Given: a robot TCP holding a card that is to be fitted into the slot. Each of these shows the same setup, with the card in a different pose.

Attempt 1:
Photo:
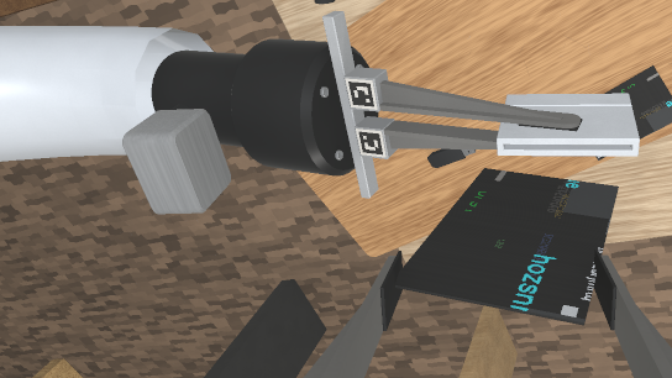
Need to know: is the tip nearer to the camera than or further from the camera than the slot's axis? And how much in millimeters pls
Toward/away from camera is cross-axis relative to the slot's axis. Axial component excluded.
1 mm nearer

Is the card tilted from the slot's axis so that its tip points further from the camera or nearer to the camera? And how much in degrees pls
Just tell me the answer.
7 degrees further

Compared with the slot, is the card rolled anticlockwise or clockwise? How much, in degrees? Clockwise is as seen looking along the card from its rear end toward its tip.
3 degrees clockwise

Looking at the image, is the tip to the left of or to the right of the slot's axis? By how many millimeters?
7 mm left

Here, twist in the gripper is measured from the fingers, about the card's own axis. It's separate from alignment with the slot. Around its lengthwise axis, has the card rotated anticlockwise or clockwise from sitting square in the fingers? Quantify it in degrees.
2 degrees clockwise
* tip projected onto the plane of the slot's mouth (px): (551, 144)

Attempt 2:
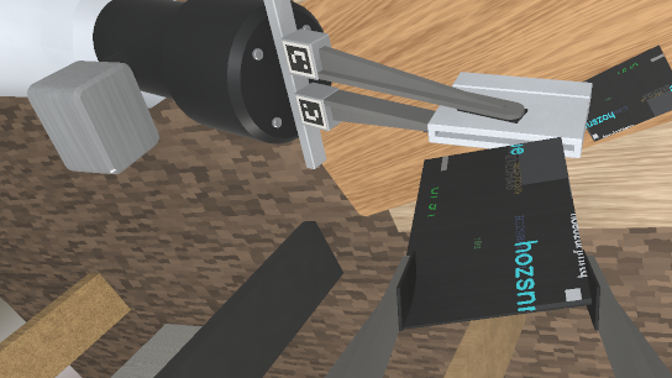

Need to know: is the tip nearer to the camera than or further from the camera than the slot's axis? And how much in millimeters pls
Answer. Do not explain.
1 mm further

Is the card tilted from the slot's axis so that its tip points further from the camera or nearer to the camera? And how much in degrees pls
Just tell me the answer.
4 degrees further

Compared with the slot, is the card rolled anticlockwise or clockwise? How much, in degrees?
11 degrees anticlockwise

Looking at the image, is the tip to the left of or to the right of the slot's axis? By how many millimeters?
3 mm left

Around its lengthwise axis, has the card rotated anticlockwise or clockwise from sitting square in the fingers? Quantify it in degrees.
11 degrees anticlockwise
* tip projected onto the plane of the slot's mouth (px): (495, 141)

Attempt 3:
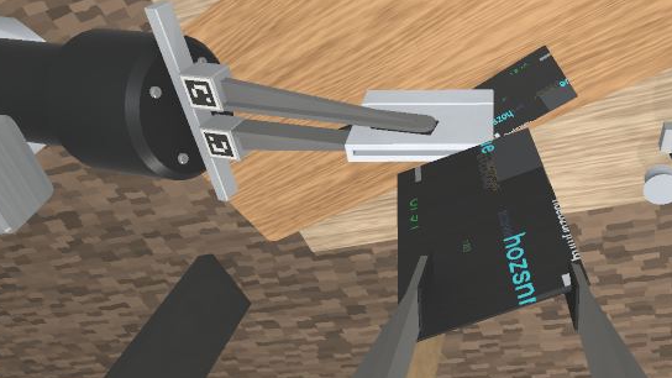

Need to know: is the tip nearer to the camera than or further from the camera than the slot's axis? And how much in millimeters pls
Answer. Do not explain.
13 mm nearer

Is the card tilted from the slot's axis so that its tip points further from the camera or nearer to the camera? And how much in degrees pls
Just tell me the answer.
2 degrees further

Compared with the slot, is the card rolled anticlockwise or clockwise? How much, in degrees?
17 degrees anticlockwise

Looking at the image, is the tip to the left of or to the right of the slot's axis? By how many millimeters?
17 mm right

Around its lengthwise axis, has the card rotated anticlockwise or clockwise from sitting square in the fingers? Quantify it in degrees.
17 degrees anticlockwise
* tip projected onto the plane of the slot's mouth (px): (464, 132)

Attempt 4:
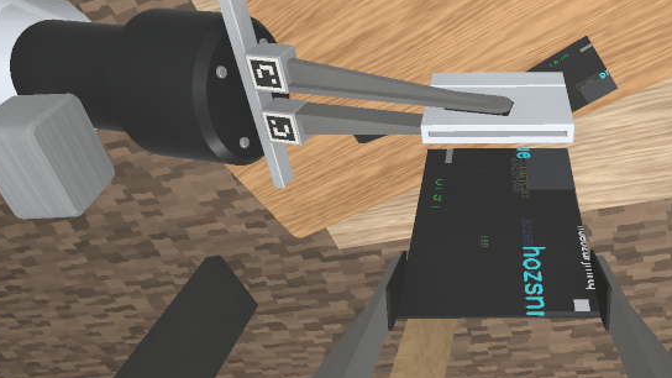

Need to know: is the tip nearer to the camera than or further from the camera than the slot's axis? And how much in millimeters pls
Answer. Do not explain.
0 mm

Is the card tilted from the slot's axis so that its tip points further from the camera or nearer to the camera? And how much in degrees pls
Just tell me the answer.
0 degrees

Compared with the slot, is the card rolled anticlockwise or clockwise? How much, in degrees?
0 degrees

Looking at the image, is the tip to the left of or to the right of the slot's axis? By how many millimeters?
0 mm

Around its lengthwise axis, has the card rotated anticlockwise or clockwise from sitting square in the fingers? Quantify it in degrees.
0 degrees
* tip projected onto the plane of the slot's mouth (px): (497, 134)

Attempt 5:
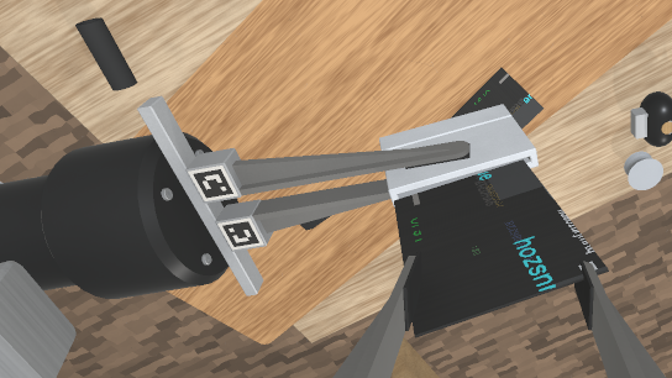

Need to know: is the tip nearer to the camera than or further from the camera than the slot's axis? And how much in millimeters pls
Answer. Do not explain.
2 mm nearer

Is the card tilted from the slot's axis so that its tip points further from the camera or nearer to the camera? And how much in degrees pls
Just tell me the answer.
6 degrees further

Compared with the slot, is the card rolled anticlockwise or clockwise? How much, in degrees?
2 degrees anticlockwise

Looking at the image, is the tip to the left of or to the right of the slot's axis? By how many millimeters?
3 mm left

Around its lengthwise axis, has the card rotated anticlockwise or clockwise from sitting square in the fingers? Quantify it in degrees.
13 degrees anticlockwise
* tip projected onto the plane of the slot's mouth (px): (458, 177)

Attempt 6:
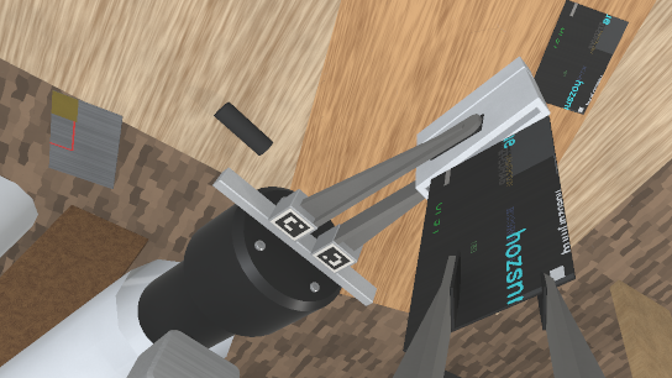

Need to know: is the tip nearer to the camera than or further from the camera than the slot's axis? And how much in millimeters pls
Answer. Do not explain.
3 mm nearer

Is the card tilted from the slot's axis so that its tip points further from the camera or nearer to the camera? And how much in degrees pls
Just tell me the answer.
4 degrees nearer

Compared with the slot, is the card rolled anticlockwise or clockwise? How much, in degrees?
4 degrees clockwise

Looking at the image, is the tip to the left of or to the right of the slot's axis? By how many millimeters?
3 mm right

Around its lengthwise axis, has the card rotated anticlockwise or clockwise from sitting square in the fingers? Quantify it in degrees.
32 degrees anticlockwise
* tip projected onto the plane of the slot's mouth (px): (487, 144)

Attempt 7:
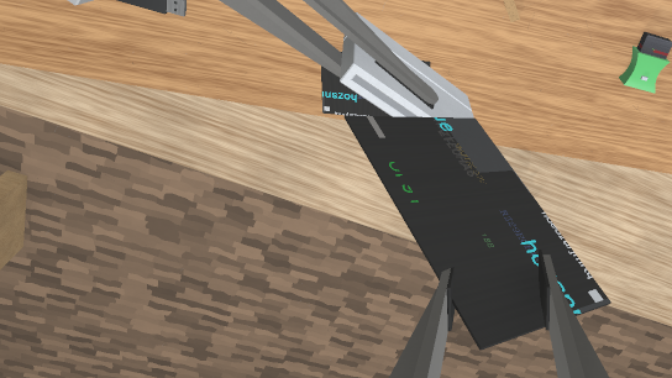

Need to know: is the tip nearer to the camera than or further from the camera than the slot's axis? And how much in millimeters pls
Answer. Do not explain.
8 mm nearer

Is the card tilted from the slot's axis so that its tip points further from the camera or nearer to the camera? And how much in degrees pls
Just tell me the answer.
19 degrees nearer

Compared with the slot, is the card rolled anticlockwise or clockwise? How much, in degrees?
18 degrees anticlockwise

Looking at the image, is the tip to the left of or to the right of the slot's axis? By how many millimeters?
1 mm left

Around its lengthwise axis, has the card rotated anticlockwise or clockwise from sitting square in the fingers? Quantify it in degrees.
33 degrees clockwise
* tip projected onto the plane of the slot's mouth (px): (413, 100)

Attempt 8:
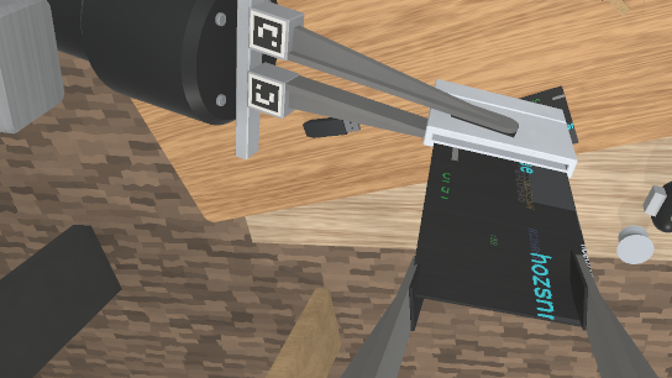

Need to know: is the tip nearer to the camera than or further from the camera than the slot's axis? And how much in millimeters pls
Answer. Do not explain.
1 mm further

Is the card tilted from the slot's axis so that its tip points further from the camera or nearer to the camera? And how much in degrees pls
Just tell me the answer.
0 degrees

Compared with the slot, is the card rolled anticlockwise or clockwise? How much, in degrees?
0 degrees

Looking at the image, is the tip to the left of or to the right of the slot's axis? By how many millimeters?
0 mm

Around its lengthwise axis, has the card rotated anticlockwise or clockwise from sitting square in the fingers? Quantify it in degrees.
15 degrees clockwise
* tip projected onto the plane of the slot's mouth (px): (501, 154)
